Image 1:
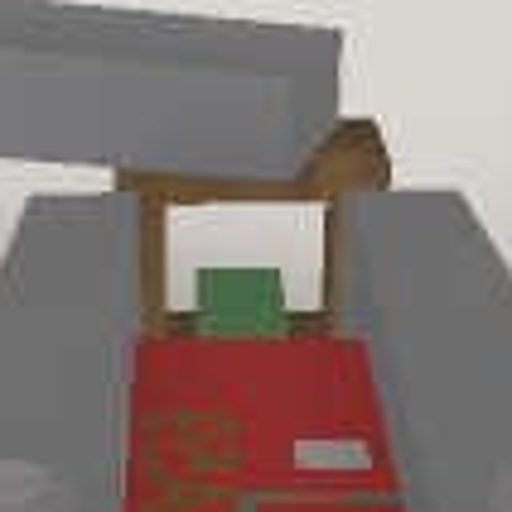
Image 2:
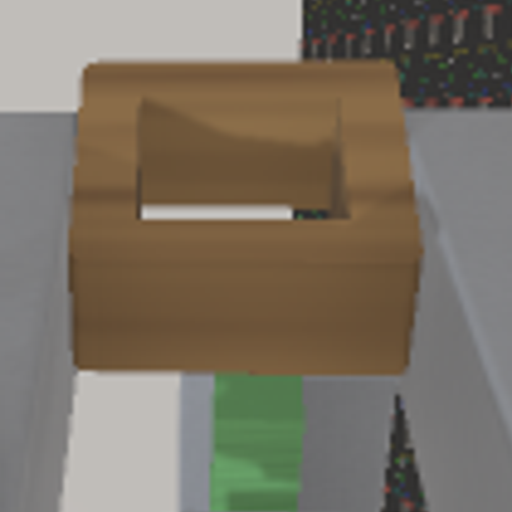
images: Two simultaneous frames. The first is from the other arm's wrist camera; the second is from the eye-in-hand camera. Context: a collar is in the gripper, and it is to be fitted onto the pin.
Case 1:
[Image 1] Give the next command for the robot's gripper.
It's lined up and straight, so guide it straight on.
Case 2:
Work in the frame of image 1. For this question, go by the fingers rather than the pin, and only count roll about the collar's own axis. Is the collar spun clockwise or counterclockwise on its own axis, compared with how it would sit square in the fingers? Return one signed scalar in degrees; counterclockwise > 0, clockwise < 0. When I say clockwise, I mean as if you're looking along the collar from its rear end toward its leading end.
0.0
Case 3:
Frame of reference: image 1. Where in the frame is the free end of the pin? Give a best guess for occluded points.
[236, 307]
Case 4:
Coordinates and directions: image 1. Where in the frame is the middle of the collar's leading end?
[248, 281]
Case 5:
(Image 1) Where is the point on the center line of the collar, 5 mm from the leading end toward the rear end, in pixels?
[246, 259]
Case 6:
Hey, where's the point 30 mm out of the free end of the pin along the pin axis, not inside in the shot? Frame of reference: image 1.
[227, 181]
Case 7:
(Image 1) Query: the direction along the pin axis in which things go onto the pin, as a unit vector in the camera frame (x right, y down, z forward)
[-0.12, 0.42, -0.90]
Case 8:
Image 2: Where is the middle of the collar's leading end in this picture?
[235, 268]
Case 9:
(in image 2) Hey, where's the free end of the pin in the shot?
[258, 389]
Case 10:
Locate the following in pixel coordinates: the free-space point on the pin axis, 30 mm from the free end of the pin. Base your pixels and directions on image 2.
[279, 29]
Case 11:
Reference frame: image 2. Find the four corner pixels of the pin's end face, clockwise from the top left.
[214, 359], [300, 360], [304, 421], [215, 419]
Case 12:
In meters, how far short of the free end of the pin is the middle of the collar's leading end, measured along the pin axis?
0.010 m
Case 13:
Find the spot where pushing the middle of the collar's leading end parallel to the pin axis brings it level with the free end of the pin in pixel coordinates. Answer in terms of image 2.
[230, 376]
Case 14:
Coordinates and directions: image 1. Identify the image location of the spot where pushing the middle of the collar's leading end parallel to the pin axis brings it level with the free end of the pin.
[253, 331]
